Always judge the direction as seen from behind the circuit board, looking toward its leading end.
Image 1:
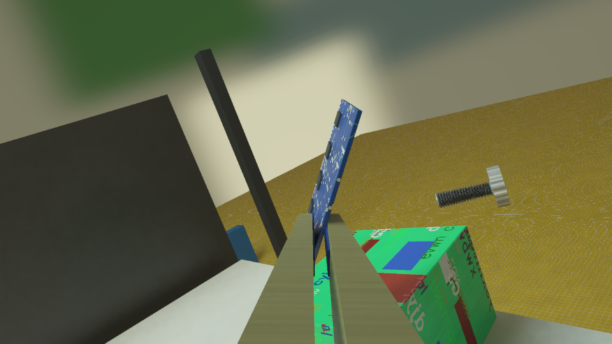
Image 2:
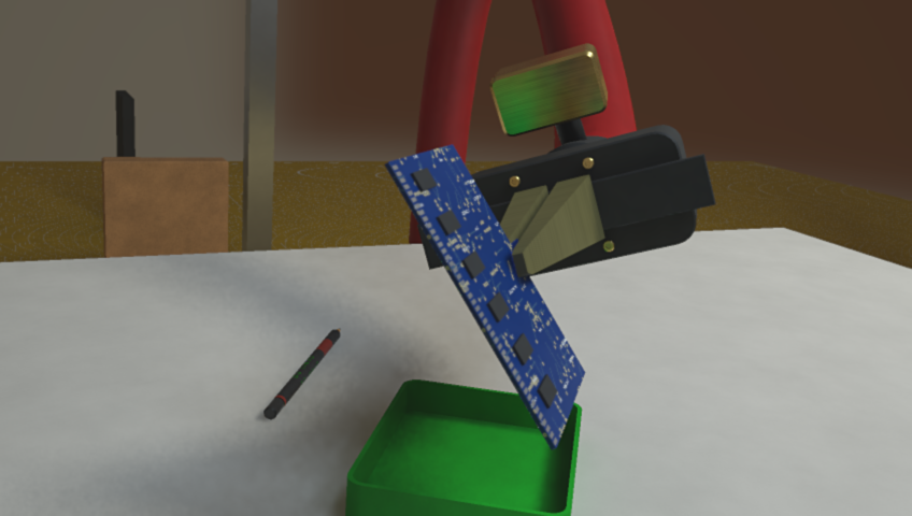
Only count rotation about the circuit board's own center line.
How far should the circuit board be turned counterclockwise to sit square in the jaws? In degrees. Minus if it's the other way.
16
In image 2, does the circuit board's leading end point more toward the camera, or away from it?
Toward
